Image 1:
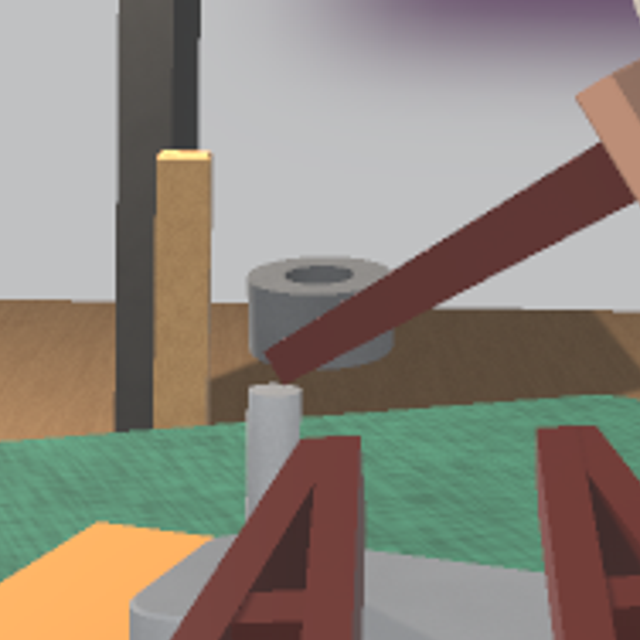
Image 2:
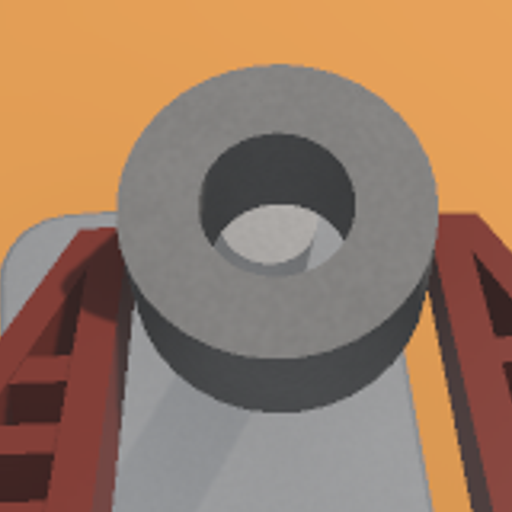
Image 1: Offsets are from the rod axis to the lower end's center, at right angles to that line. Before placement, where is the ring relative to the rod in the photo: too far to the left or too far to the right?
It's too far to the right.

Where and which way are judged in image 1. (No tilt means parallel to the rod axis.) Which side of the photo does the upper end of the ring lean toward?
The left.

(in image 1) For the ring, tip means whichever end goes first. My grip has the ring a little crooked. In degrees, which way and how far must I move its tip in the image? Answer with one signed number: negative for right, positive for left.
2.6°

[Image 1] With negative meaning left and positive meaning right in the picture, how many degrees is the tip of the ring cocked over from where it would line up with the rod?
2.6°

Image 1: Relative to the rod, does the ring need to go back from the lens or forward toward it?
Back from the lens, 3.9 mm.

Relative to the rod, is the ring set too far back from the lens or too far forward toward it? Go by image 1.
Too far forward toward the lens, 3.9 mm.

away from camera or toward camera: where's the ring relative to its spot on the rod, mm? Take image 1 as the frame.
toward camera, 3.9 mm

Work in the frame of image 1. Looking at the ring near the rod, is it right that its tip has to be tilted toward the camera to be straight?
Yes

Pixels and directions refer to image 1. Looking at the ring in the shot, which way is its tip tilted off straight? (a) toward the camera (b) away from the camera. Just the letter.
b
